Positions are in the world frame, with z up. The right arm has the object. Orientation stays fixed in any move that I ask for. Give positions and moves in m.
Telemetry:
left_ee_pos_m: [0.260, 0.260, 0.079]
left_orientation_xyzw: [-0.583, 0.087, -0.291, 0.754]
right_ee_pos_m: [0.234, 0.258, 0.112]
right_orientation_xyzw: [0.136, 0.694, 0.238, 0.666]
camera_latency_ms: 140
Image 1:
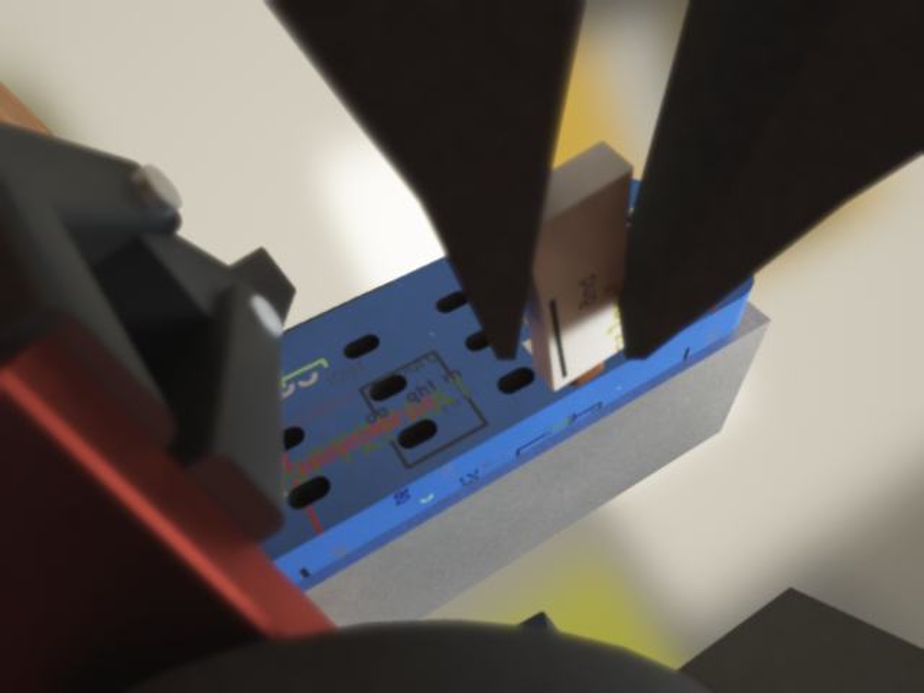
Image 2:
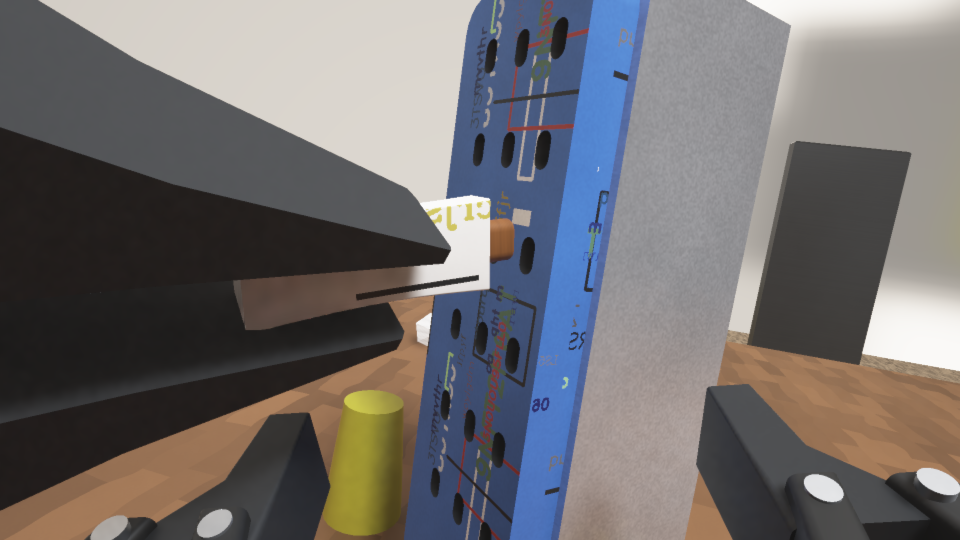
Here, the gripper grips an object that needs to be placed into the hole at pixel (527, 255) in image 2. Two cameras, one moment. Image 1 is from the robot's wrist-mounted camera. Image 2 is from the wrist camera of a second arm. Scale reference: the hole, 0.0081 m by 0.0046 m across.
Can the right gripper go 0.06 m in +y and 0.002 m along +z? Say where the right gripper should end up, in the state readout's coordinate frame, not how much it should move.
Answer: [0.234, 0.318, 0.114]
